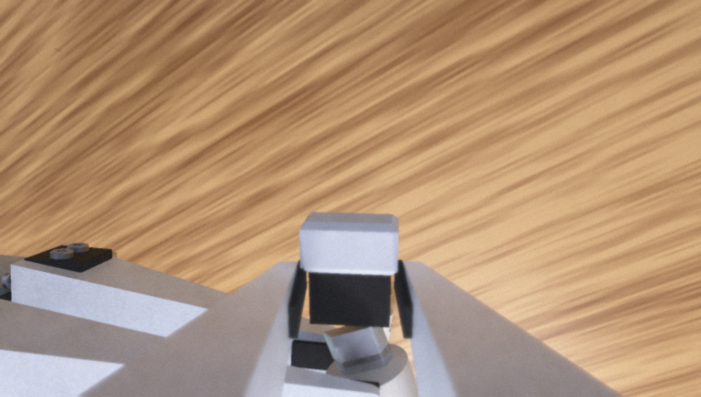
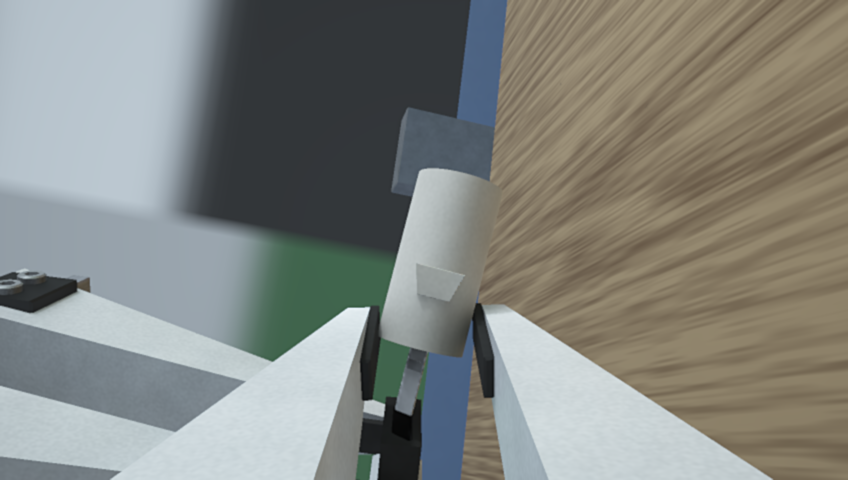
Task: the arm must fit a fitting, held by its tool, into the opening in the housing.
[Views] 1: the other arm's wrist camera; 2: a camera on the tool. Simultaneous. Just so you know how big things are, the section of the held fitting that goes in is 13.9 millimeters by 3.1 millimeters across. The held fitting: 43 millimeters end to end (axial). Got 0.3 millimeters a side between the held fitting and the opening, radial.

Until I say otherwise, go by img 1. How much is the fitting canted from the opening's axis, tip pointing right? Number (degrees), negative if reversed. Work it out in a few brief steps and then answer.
Tip at (350, 328)
10 mm back along its center line: (363, 362)
If it were straight, that would be at (350, 367)
The difference has a component of 13.3 px right
At about 4.26 px/mm, that's 13.3 / 4.26 = 3.1 mm
Its rear end leans asin(3.1 / 10) = 18° that way, so its tip points left
Final answer: -18
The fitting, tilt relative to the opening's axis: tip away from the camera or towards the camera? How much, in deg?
8° towards
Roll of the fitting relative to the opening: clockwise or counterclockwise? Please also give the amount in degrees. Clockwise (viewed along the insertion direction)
3° clockwise
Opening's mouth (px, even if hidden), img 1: (350, 318)
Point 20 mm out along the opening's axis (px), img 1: (350, 395)
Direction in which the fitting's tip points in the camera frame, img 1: [-0.31, -0.88, -0.37]
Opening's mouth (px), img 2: (402, 419)
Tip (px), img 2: (403, 407)
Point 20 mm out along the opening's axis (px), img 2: (413, 316)
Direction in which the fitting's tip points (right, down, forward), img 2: [-0.25, 0.96, -0.09]
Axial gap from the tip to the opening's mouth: 2.6 mm
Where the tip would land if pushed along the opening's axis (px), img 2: (402, 420)
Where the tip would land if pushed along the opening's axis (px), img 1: (350, 318)
